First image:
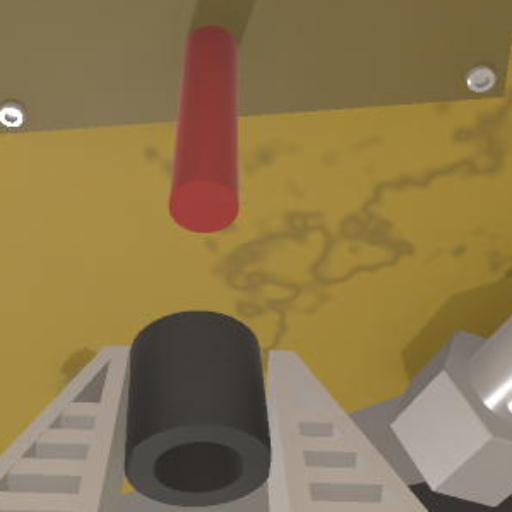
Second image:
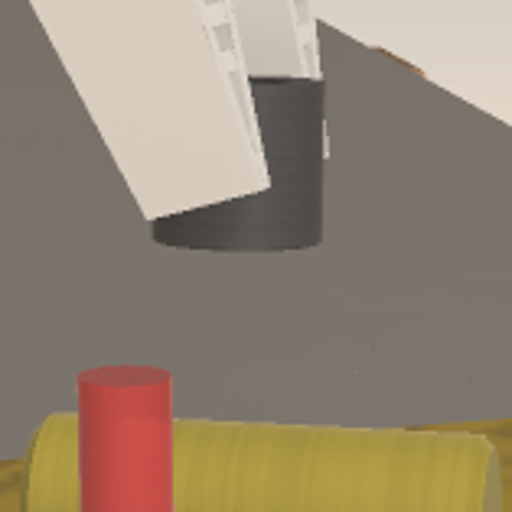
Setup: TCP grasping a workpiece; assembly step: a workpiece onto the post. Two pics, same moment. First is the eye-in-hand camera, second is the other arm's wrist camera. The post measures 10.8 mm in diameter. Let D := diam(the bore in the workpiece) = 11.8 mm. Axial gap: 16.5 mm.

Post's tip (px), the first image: [203, 207]
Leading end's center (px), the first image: [195, 352]
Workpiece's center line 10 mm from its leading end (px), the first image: [197, 412]
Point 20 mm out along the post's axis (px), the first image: [199, 307]
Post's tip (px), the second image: [124, 375]
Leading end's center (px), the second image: [236, 241]
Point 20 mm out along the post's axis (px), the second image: [121, 203]
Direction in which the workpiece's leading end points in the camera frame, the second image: [-0.01, 0.99, 0.10]
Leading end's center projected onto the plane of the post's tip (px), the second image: [238, 384]
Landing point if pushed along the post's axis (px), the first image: [199, 270]
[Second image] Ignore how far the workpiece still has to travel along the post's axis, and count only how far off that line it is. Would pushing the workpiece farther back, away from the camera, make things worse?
No
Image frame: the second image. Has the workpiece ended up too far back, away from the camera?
No
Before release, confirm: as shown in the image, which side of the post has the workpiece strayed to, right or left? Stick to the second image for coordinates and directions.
Right
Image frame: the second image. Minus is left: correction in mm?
-12.8 mm
